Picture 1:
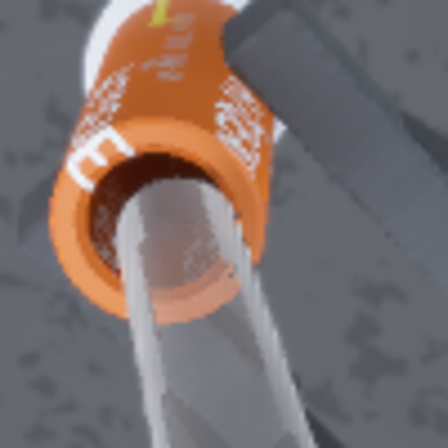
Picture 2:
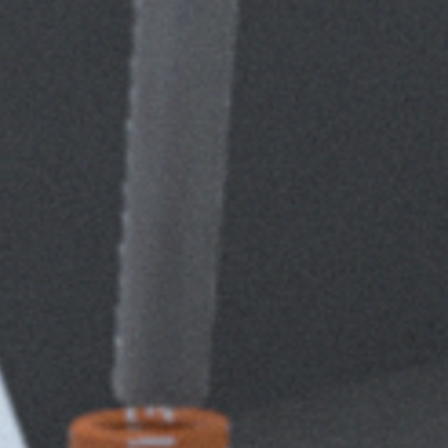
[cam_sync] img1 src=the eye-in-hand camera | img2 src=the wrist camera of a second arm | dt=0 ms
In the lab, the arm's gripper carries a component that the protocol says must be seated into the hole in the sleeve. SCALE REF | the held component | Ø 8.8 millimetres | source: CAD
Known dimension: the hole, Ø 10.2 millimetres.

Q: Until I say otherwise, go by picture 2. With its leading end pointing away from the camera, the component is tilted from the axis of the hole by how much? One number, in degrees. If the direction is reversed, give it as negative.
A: 6

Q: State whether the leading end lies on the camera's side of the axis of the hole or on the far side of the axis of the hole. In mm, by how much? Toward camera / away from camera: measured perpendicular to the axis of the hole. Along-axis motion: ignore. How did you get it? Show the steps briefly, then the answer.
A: Picture 2: leading end at [160, 399], hole at [148, 421]
Picture 1: leading end at [177, 234], hole at [157, 224]
Let g be the gap along the axis, d the offset away from picture 2's camera, and s the offset to the right in picture 2
s ≈ 1.1 mm
In picture 2 it looks 2.0 mm out along the axis: 0.99 g + 0.17 d = 2.0
In picture 1 it looks 1.5 mm across the axis (right is positive): -0.81 d + 0.58 s = 1.5
Solving: g = 2.2 mm, d = -1.1 mm
So: 1.1 mm to the camera's side

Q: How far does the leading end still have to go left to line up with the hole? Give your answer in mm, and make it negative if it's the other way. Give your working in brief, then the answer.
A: Leading end at [160, 399], hole at [148, 421]
Gap along the axis ≈ 2.2 mm
Pushed straight in, it lands at [160, 422]
Its miss has a component of 11.8 px right
Scale that way ≈ 10.38 px/mm
Offset = 11.8 / 10.38 = 1.1 mm
So: 1.1

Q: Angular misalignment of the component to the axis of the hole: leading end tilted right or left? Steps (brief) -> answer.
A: Leading end at [160, 399]
30 mm back along its center line: [181, 78]
If it were straight, that would be at [149, 77]
The difference has a component of 31.8 px right
At about 10.98 px/mm, that's 31.8 / 10.98 = 2.9 mm
Its back end leans asin(2.9 / 30) = 6° that way, so its leading end points left
So: Left

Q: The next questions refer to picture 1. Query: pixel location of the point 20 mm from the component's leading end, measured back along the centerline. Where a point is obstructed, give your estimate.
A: [202, 330]

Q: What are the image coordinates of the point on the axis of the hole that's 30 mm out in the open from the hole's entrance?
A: [124, 369]

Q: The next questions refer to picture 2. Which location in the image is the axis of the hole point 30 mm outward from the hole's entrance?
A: [137, 103]

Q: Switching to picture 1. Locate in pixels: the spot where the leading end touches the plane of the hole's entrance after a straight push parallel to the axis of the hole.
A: [179, 225]
